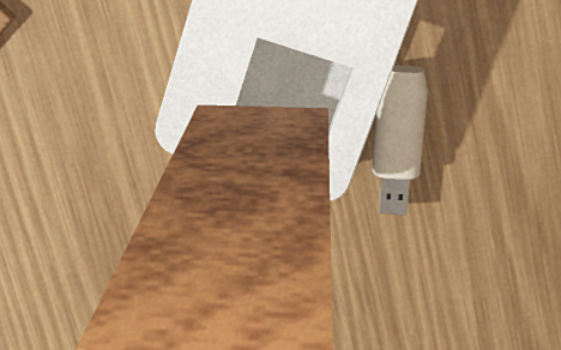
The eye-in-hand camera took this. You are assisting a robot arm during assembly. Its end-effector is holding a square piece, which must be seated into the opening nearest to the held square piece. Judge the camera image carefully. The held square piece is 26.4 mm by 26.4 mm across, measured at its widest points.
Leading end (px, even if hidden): [261, 167]

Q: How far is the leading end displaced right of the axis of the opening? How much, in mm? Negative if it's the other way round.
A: -3.6

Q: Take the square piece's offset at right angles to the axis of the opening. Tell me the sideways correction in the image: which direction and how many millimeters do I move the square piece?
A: Right, 3.6 mm

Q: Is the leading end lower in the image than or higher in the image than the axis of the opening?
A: Higher
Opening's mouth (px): [289, 99]

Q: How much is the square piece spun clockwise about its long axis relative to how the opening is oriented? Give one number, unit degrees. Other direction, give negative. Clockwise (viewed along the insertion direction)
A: -16.7
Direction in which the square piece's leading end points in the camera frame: [0.11, -0.31, 0.95]
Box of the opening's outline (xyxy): [227, 37, 353, 159]
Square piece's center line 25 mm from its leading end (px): [253, 208]
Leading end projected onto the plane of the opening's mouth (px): [276, 93]
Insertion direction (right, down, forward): [0.11, -0.31, 0.95]
